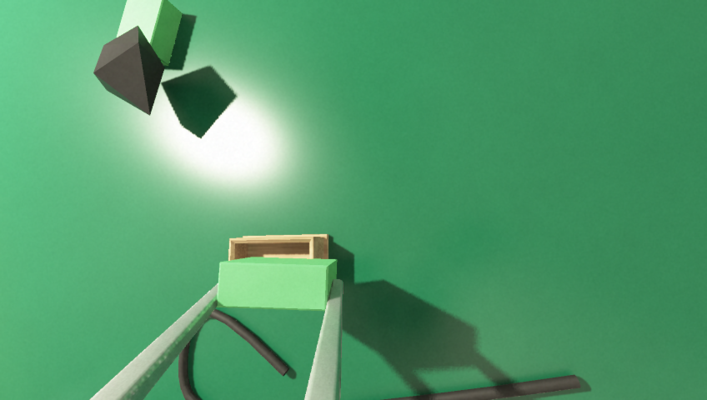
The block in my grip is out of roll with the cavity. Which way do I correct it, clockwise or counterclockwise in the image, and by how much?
Counterclockwise, by 2°.
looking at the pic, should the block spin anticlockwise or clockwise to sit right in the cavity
anticlockwise
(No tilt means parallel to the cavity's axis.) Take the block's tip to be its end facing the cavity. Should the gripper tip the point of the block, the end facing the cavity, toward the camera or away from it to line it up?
Toward the camera
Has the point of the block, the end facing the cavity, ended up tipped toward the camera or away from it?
Away from it
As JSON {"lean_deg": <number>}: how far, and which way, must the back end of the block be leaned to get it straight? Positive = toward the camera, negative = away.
{"lean_deg": -13}
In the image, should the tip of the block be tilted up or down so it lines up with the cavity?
down
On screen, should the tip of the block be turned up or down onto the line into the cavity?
down
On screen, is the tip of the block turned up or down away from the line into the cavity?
up
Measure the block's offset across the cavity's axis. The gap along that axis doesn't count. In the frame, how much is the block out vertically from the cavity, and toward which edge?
10.9 mm, toward the bottom edge
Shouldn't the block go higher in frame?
Yes
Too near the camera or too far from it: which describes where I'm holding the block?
Too near the camera.
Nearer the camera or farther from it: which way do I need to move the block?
Farther from it.
